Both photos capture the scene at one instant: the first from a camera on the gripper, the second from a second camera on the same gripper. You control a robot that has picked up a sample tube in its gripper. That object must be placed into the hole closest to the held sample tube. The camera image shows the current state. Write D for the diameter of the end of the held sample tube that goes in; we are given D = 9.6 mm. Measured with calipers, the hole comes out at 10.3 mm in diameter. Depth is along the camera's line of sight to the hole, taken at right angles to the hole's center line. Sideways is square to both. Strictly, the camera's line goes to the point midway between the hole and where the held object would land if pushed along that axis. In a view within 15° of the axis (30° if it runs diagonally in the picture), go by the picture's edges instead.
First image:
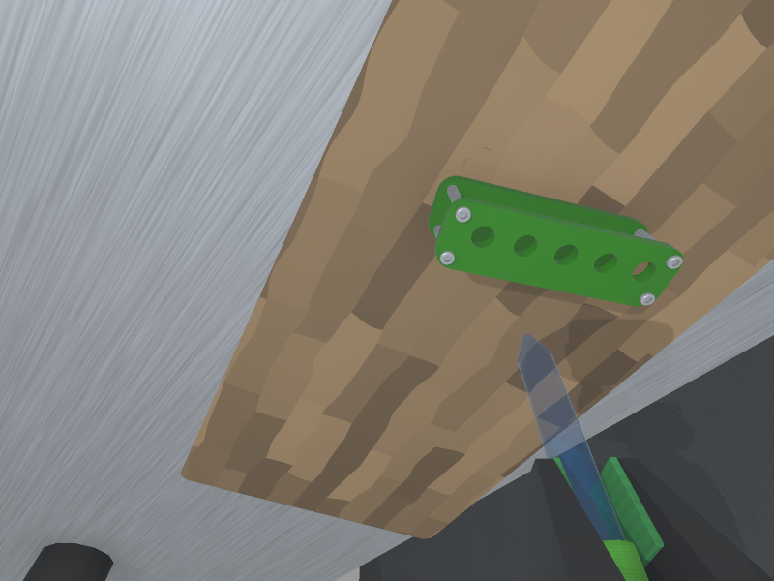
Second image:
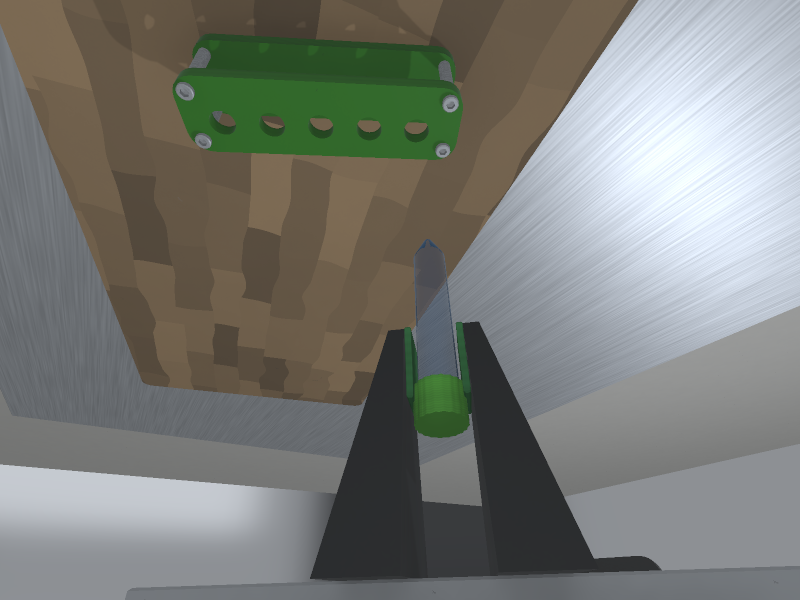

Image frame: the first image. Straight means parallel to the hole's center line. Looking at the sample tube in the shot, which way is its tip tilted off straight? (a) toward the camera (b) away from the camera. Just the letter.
a
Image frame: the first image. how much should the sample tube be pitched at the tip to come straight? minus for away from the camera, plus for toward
-8°
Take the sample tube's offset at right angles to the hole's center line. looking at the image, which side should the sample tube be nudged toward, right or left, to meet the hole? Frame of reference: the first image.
right
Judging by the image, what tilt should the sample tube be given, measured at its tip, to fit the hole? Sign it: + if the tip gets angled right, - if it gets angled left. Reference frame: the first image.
-5°
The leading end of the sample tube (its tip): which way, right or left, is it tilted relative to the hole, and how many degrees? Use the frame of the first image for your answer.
Right, 5°
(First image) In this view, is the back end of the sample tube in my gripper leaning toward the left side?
Yes
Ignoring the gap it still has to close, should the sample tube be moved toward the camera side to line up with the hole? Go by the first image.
Yes
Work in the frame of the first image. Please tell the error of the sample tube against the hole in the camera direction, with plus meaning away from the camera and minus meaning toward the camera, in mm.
+0.8 mm
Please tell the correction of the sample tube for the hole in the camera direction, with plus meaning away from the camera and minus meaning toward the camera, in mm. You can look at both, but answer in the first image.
-0.8 mm
